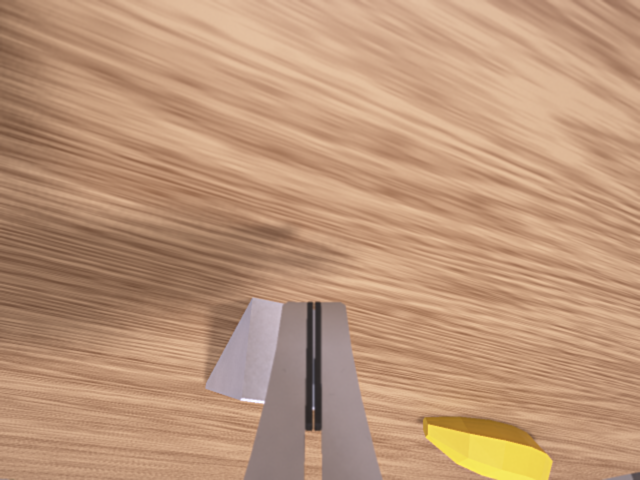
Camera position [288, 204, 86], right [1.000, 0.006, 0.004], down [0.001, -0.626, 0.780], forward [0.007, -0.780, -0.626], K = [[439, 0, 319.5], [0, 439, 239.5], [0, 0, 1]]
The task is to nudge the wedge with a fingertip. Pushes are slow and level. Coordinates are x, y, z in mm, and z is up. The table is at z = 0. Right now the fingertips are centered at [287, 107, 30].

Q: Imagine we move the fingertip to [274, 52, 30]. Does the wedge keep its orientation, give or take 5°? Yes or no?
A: Yes
